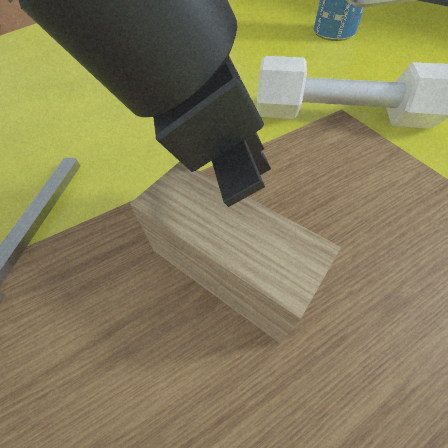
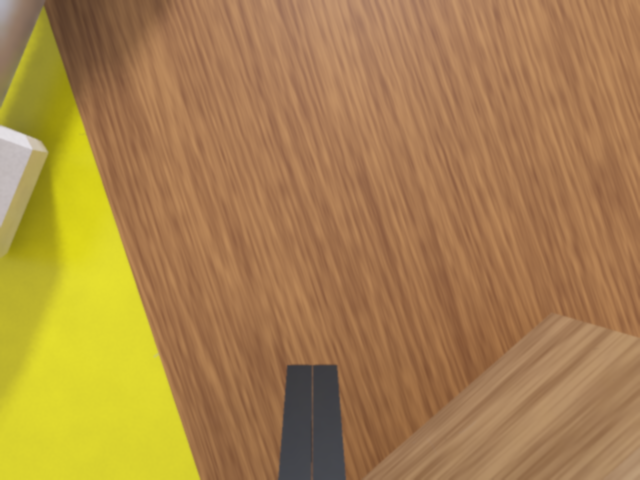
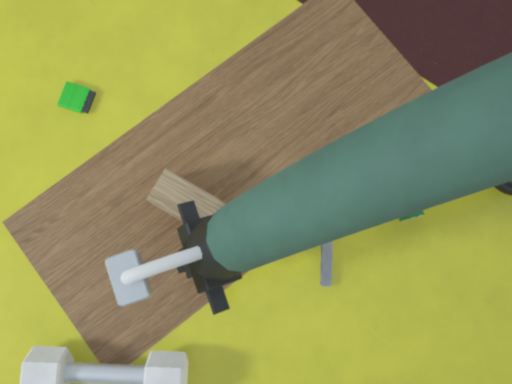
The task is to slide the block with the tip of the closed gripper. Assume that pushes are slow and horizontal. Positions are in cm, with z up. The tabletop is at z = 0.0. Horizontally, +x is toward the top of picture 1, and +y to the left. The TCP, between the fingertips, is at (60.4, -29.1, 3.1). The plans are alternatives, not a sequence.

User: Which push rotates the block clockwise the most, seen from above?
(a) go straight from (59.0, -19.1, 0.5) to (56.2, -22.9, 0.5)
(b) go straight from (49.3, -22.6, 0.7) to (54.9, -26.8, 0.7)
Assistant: (b)

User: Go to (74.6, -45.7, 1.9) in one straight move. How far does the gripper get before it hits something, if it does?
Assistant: About 15.1 cm

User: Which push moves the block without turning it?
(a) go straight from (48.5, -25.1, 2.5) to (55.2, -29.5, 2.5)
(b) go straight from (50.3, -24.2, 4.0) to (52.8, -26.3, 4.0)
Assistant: (b)
